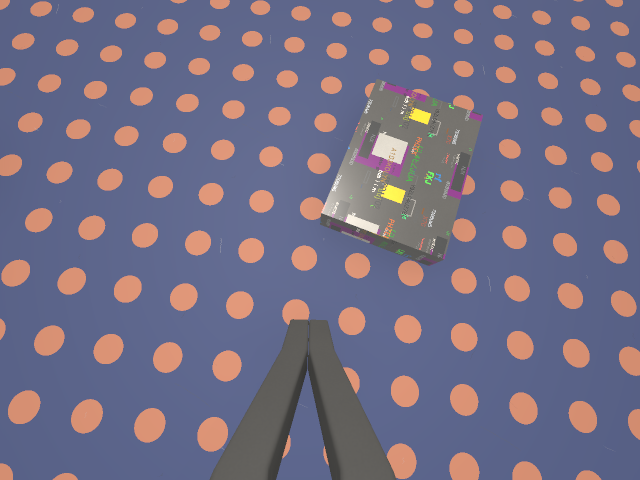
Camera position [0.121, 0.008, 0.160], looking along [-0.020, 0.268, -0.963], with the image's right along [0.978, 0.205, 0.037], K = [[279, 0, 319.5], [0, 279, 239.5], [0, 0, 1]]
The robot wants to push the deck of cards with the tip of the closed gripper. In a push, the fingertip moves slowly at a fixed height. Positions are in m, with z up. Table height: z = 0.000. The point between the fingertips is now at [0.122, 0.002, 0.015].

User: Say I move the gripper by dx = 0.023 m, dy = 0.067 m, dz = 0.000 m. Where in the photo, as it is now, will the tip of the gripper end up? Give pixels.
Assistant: [375, 214]

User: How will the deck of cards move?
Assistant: It slides along with almost no turn.

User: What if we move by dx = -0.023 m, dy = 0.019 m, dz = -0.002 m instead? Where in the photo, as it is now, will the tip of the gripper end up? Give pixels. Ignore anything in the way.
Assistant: [272, 282]

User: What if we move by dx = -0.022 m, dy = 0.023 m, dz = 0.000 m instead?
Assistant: [275, 275]

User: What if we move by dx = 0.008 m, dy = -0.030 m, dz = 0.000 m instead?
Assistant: [311, 401]

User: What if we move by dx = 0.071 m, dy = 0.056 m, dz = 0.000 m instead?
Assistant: [459, 251]

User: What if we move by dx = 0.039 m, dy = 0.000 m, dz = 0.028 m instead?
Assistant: [405, 354]
